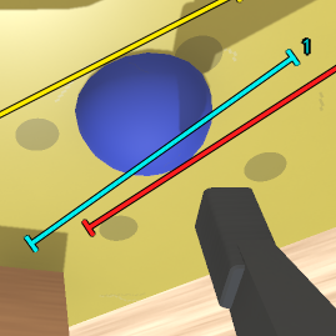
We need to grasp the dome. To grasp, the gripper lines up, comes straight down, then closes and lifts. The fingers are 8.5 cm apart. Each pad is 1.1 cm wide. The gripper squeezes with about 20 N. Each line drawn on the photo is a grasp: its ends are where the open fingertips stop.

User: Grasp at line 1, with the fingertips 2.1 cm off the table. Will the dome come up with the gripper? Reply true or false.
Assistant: false
